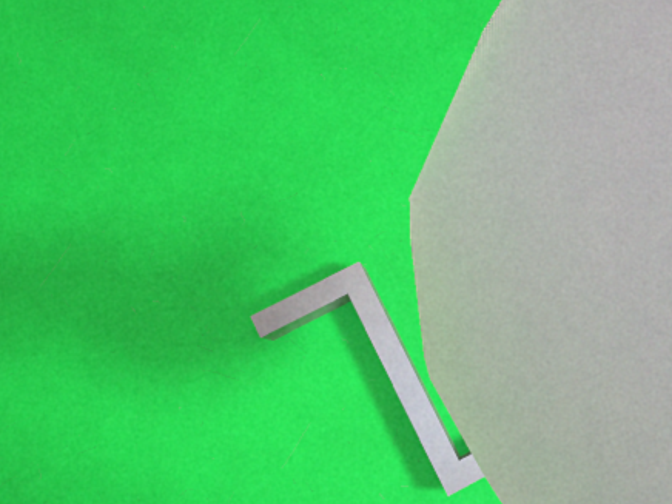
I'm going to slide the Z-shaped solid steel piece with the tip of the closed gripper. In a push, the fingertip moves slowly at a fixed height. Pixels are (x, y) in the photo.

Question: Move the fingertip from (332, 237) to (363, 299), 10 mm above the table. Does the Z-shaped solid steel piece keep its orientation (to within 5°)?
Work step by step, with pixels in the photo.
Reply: In the photo, it goes mostly down.
The center of mass is at (404, 375).
The push's line passes through the center of mass.
Pushing down, through the center of mass, slides it with almost no turn.
Answer: Yes.
